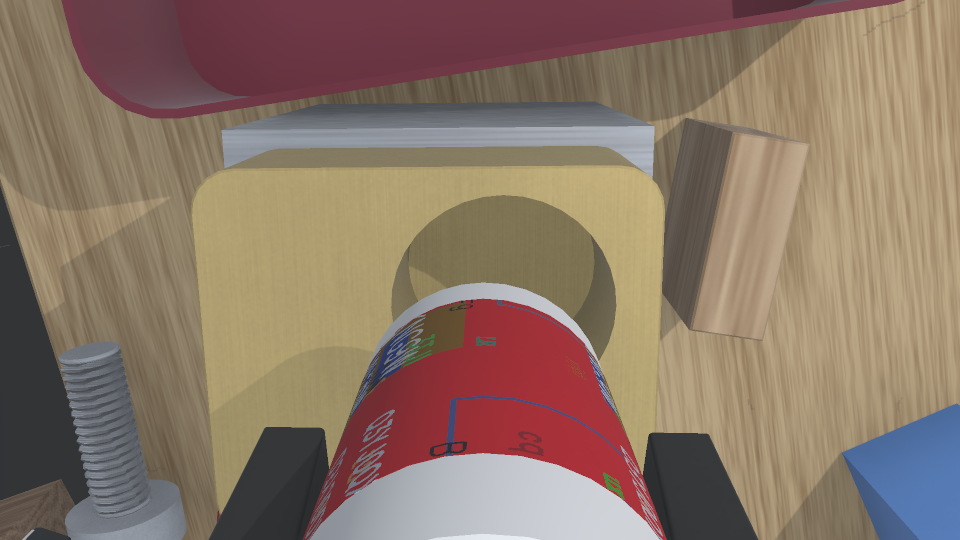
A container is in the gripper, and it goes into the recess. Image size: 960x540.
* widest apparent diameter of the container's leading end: 208 px
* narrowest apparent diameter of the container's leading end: 194 px
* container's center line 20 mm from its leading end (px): (484, 451)
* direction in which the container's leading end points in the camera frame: [0.00, -0.24, 0.97]
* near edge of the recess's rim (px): (502, 195)
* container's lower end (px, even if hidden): (484, 393)
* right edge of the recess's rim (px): (616, 305)
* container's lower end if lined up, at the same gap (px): (506, 361)
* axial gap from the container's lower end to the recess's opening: 29.4 mm
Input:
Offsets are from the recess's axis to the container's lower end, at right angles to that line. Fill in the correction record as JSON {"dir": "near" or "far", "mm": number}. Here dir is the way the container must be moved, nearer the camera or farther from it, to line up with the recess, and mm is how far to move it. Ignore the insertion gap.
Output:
{"dir": "near", "mm": 5.0}
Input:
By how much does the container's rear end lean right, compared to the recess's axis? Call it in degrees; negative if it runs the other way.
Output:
0
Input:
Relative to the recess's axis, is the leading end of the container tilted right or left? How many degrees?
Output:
0 deg
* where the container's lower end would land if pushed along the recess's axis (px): (485, 333)
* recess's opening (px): (503, 306)
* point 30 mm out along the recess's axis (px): (506, 362)
